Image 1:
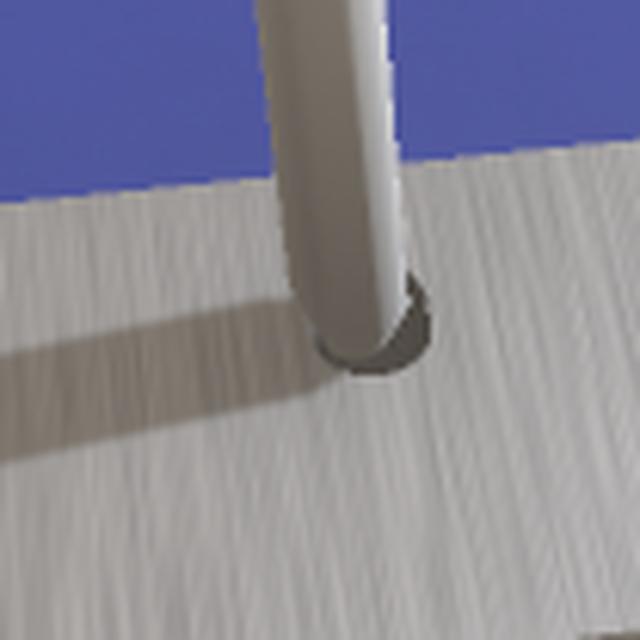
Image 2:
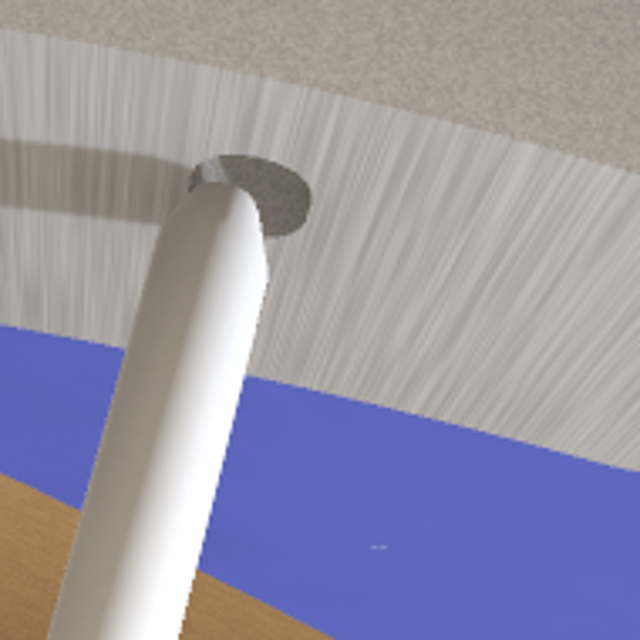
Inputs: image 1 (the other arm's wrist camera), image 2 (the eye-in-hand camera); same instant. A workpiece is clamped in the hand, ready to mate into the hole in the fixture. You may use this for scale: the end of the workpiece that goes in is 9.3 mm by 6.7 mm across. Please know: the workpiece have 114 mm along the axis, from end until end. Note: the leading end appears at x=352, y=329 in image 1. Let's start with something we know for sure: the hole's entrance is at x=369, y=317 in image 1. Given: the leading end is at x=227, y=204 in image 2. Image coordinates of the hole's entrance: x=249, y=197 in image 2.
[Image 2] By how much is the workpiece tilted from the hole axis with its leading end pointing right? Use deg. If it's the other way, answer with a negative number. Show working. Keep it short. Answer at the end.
Leading end at x=227, y=204
20 mm back along its center line: x=156, y=472
If it were straight, that would be at x=169, y=475
The difference has a component of 13.2 px left
At about 16.06 px/mm, that's 13.2 / 16.06 = 0.8 mm
Its rear end leans asin(0.8 / 20) = 2° that way, so its leading end points right
Final answer: 2

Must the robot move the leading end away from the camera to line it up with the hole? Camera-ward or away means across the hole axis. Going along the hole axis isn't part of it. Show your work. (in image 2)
Image 2: leading end at x=227, y=204, hole at x=249, y=197
Image 1: leading end at x=352, y=329, hole at x=369, y=317
Let g be the gap along the axis, d the offset away from image 2's camera, and s the offset to the right in image 2
s ≈ -1.3 mm
In image 2 it looks 0.8 mm out along the axis: 0.86 g + 0.51 d = 0.8
In image 1 it looks -0.7 mm out along the axis: 0.67 g - 0.74 d + 0.08 s = -0.7
Solving: g = 0.3 mm, d = 1.1 mm
Final answer: no

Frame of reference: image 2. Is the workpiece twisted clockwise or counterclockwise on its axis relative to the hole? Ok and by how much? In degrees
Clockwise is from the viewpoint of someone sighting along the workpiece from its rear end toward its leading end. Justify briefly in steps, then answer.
Across its leading end, its midline runs from x=198, y=202 to x=256, y=206
Matched to the hole, that would run from x=197, y=197 to x=256, y=212
So it's rolled about 20° counterclockwise
Final answer: counterclockwise, 20 deg

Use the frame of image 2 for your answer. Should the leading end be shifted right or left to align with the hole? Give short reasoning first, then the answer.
Leading end at x=227, y=204, hole at x=249, y=197
Gap along the axis ≈ 0.2 mm
Pushed straight in, it lands at x=227, y=201
Its miss has a component of 20.4 px left
Scale that way ≈ 15.15 px/mm
Offset = 20.4 / 15.15 = 1.3 mm
Final answer: right

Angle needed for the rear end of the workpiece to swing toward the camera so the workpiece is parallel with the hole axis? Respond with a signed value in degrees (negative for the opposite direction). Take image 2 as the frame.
0
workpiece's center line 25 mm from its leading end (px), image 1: x=325, y=64
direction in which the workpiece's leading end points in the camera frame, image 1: [-0.04, 0.69, 0.73]
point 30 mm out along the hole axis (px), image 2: x=161, y=622
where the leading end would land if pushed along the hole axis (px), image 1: x=352, y=331
